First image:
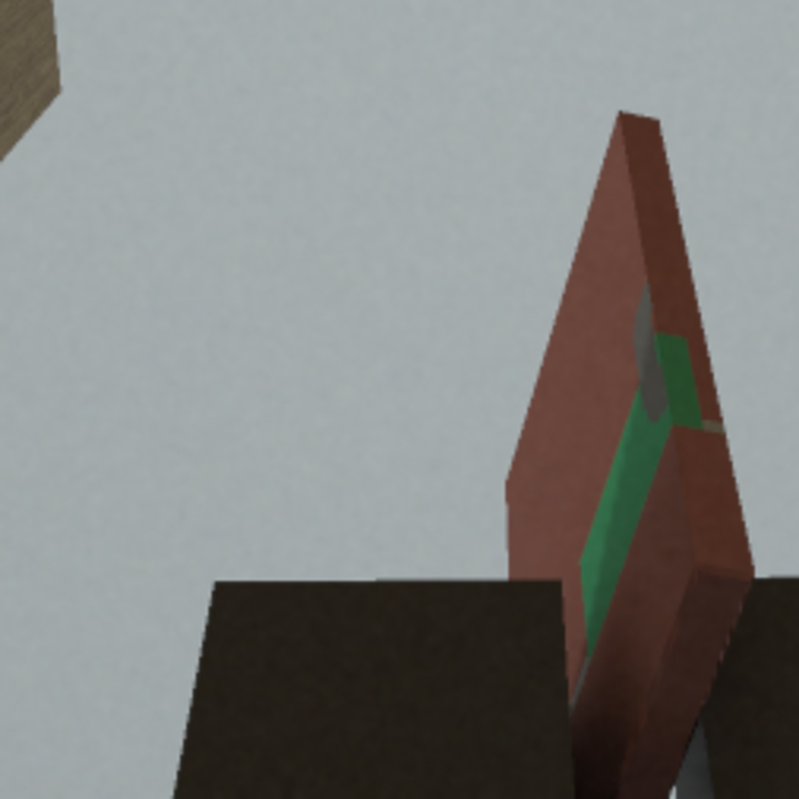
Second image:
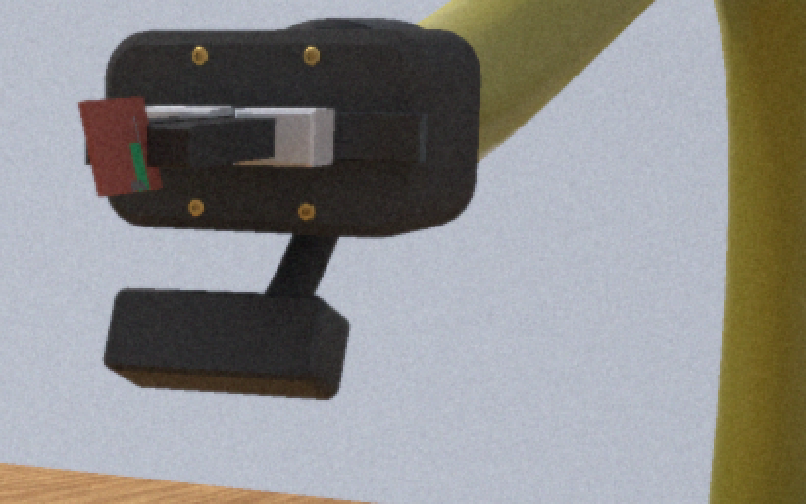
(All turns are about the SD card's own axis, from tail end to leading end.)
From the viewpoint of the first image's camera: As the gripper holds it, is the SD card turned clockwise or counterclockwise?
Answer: clockwise
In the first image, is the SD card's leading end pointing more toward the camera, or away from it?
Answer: away
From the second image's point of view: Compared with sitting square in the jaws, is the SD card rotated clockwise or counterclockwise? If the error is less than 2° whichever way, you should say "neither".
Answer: counterclockwise
